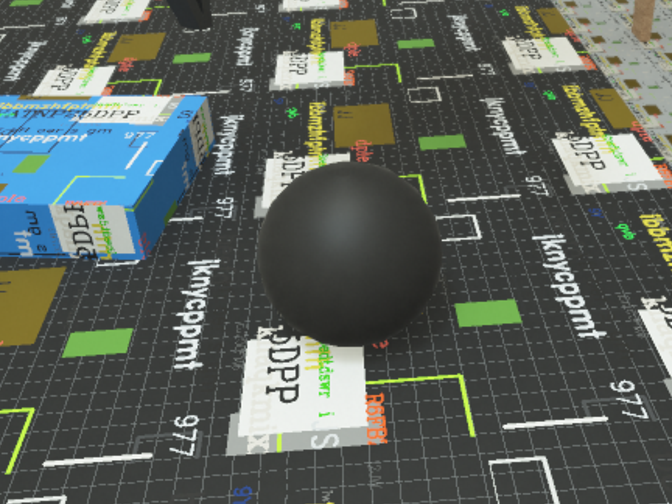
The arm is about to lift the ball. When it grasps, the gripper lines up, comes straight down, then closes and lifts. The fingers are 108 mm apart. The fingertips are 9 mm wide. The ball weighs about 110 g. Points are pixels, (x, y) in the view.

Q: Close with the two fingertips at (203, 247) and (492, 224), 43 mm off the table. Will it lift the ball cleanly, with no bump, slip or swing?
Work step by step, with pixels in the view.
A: Way in: clear.
The fingers overlap it by 26 mm from their tips.
Width at the pads: 67 mm
Once gripped, the pads press on it about 10° from head-on.
Weight: about 110 g
Center of mass: (350, 254), 1 mm horizontally from the middle of where it's gripped
The pads can hold that.
Answer: Yes
